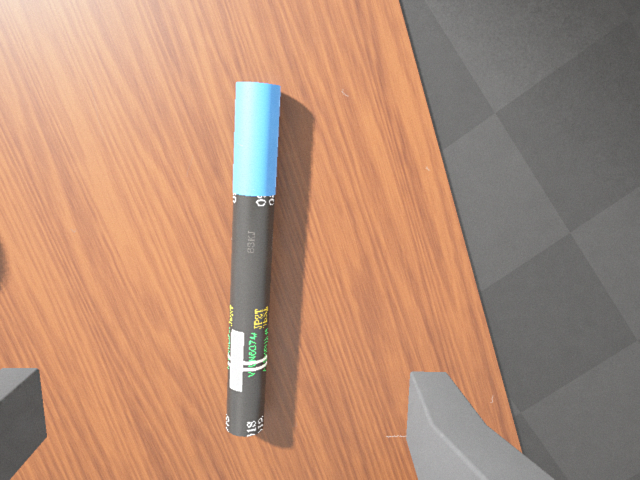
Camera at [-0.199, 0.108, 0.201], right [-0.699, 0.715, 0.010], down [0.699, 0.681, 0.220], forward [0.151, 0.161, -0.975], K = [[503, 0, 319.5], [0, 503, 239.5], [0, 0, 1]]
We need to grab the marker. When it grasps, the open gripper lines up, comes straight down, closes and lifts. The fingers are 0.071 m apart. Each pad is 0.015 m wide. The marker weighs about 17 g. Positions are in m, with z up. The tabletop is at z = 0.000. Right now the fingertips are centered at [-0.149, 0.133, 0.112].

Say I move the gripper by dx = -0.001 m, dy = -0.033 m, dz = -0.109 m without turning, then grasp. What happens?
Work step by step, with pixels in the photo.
Open fingertips: [122, 202] and [302, 204]
Their height above the table: 0.003 m
Way in: clear.
The fingers overlap it by 0.013 m from their tips.
Width at the pads: 0.017 m
Once gripped, the pads press on it head-on.
Weight: about 17 g
Center of mass: [251, 267], 0.026 m horizontally from the middle of where it's gripped
The pads can hold that.
Answer: It's held firmly, and lifts cleanly.

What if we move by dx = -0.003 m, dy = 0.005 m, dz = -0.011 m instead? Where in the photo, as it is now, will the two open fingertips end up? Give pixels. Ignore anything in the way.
[98, 381] and [424, 384]

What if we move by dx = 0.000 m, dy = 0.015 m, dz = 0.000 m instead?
[103, 450] and [458, 453]

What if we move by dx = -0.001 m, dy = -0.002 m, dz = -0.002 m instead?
[46, 386] and [404, 389]

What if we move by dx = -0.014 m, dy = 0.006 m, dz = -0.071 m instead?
[197, 272] and [412, 274]

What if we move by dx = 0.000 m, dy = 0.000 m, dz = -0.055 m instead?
[139, 305] and [375, 308]

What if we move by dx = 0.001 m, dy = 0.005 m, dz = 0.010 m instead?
[31, 456] and [433, 459]
